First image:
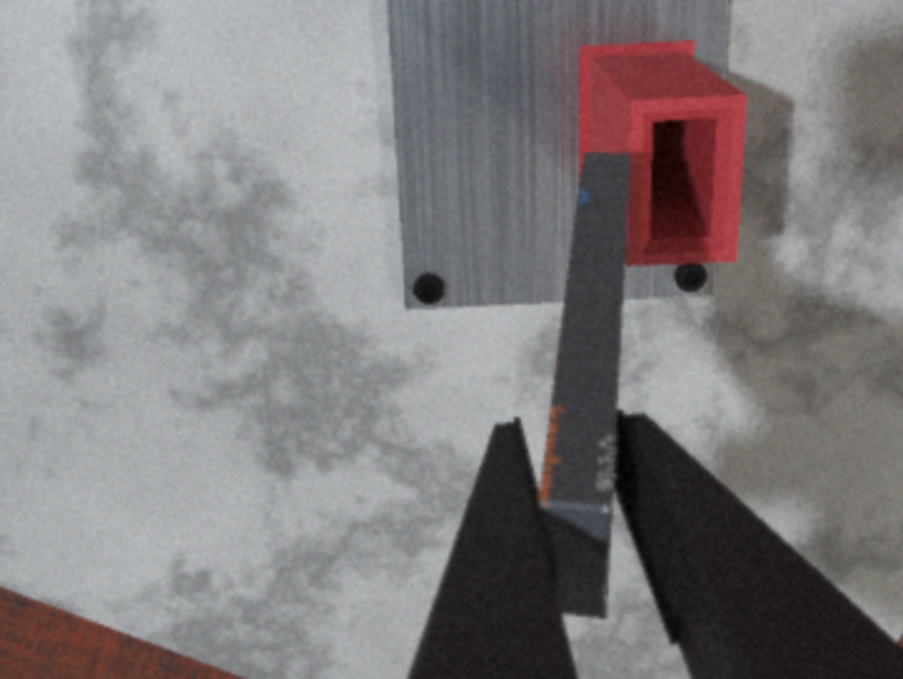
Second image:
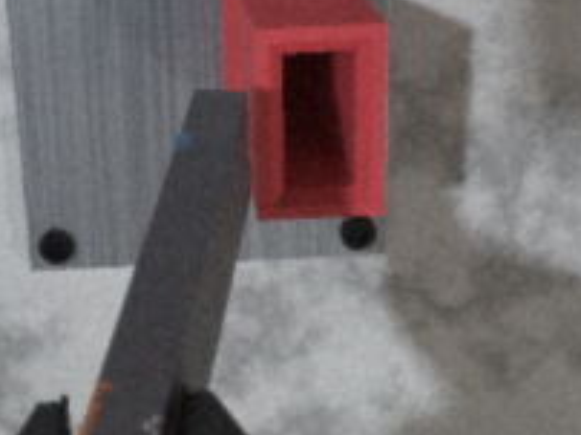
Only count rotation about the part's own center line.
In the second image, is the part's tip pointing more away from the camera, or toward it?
Away

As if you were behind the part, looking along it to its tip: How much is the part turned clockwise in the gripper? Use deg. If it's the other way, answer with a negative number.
-2

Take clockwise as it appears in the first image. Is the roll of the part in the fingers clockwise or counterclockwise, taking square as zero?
Counterclockwise
